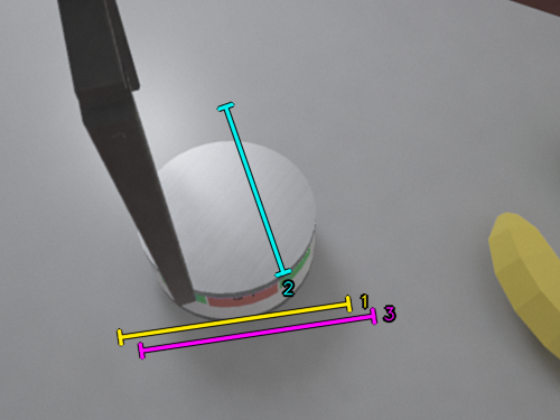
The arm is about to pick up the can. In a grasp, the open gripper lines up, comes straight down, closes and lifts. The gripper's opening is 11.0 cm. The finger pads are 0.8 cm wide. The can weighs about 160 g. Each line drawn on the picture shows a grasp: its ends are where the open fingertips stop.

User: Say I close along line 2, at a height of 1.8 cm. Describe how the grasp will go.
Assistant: A finger hits the can on the way in.
